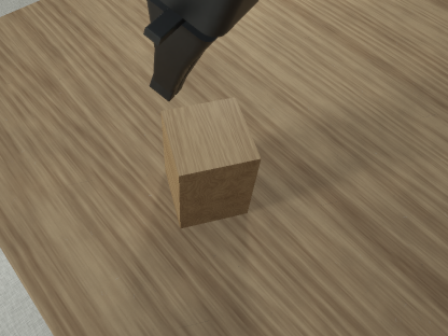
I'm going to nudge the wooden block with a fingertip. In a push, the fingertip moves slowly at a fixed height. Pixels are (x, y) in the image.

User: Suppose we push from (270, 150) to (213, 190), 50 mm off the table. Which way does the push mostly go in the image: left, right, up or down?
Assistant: left

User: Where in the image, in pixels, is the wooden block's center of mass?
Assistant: (206, 165)

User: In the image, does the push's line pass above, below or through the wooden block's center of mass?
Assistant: Below it

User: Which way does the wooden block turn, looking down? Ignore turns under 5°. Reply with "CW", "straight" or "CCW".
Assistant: CW
